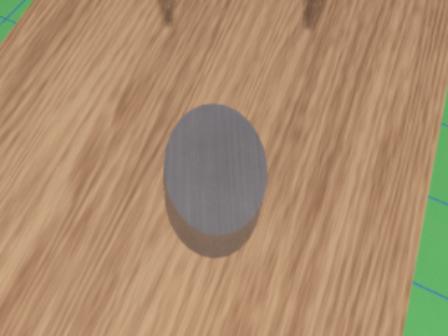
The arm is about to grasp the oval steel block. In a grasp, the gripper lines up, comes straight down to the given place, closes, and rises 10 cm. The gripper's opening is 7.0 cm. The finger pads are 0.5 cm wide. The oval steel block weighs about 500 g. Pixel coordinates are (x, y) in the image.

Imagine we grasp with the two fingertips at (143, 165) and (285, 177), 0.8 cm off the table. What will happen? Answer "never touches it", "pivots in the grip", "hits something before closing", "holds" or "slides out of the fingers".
holds
